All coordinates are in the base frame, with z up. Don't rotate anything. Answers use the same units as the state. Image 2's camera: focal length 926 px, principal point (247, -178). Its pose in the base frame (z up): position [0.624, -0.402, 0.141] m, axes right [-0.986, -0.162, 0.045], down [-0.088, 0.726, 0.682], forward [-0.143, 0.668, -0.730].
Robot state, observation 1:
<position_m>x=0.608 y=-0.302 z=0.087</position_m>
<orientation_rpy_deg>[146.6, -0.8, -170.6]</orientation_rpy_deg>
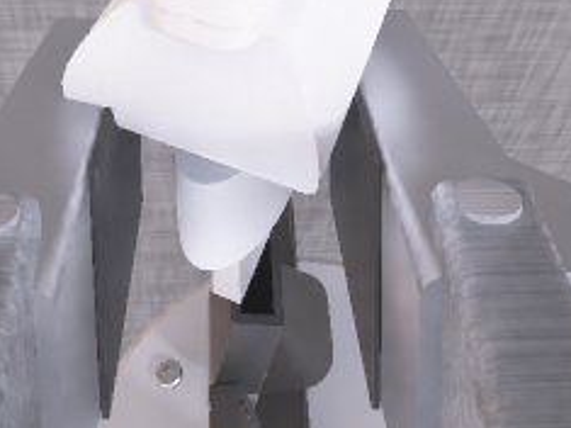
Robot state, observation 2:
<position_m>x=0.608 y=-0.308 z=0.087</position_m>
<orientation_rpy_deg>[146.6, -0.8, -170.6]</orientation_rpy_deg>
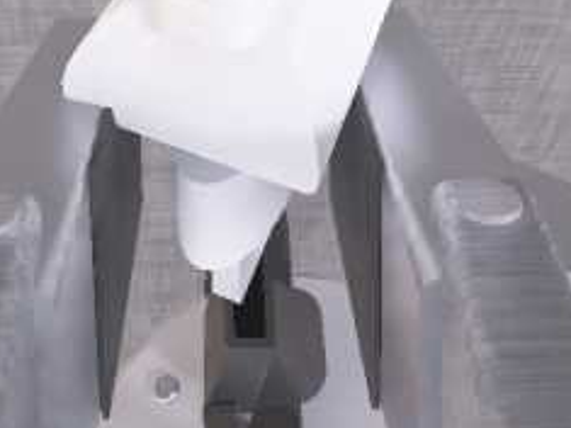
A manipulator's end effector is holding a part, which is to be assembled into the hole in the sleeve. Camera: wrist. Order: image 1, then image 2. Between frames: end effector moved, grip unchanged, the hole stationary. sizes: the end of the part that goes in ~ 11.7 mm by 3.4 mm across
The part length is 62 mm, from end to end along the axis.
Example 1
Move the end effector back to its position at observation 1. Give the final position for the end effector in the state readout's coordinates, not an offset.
x=0.608 y=-0.302 z=0.087

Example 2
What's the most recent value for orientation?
[146.6, -0.8, -170.6]

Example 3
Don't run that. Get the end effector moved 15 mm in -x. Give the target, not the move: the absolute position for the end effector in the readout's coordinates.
x=0.593 y=-0.308 z=0.087

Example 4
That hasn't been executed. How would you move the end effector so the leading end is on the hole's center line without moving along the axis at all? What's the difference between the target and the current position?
x=-0.002 y=0.000 z=-0.002
